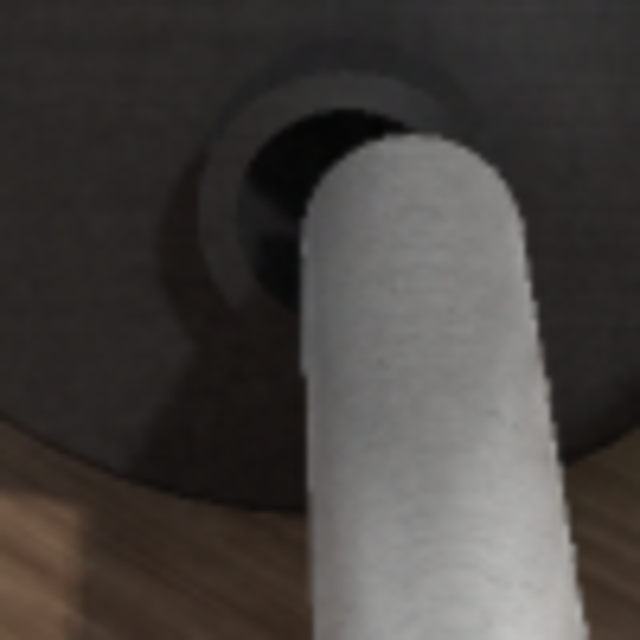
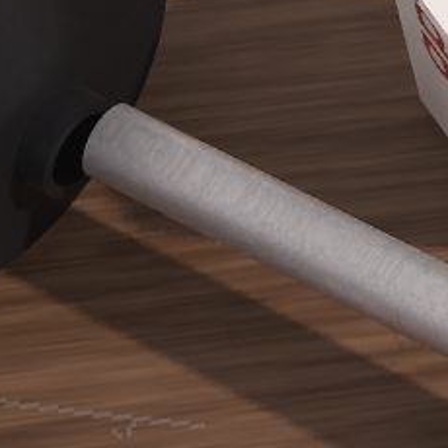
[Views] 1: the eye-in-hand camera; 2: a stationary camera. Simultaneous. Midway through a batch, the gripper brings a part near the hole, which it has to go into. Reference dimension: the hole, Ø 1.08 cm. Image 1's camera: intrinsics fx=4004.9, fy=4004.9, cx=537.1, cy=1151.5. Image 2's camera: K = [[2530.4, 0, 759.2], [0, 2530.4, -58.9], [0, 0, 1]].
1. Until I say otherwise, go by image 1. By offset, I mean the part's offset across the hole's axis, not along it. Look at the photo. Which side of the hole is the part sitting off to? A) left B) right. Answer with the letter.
B
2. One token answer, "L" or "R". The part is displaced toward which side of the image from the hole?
R
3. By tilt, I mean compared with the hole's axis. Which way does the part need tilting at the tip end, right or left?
Right
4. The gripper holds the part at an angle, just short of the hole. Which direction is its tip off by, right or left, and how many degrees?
Left, 3.4 degrees
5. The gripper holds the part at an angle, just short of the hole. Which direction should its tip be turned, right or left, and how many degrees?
Right, 3.4 degrees
